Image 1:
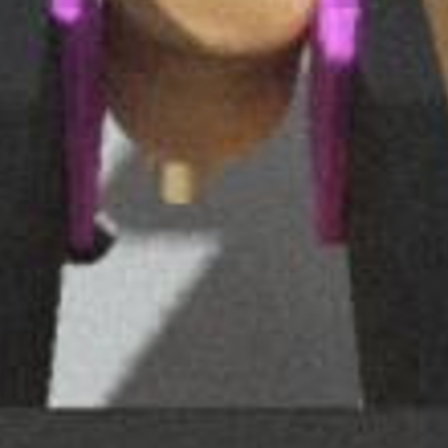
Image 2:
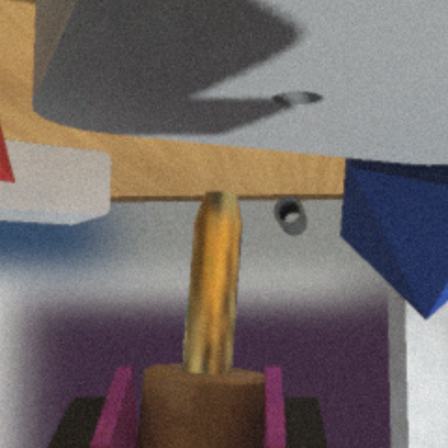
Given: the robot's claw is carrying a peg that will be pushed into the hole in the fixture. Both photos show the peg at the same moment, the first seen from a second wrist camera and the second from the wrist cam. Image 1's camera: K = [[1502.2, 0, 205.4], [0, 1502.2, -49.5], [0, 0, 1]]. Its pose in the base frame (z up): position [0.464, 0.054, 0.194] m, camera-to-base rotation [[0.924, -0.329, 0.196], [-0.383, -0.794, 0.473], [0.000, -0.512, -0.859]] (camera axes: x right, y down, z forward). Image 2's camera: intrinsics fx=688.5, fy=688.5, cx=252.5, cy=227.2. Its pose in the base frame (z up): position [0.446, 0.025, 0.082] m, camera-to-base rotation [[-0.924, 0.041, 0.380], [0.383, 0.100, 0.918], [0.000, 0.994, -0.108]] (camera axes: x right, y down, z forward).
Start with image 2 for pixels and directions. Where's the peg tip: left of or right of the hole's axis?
Left
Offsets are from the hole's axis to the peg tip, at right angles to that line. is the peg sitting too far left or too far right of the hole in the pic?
too far left
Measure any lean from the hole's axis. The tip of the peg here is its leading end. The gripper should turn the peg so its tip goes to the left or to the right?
So the tip goes to the left.
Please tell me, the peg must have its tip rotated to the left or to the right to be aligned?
To the left.
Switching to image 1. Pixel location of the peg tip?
[179, 183]
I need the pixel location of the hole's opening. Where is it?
[83, 233]
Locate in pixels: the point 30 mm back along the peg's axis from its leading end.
[204, 26]
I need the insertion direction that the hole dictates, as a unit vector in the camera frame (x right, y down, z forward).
[0.00, 0.51, 0.86]
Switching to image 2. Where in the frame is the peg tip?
[220, 194]
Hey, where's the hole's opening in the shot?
[296, 99]
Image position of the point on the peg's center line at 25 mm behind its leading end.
[204, 401]
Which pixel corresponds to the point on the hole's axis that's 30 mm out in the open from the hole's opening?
[298, 344]
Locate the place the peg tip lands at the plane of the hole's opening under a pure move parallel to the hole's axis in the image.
[221, 100]
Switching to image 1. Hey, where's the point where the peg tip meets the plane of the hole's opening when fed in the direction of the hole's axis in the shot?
[181, 230]
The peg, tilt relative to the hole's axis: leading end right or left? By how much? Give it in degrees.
Left, 4°
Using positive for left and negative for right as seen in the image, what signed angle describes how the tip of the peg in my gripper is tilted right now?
4°
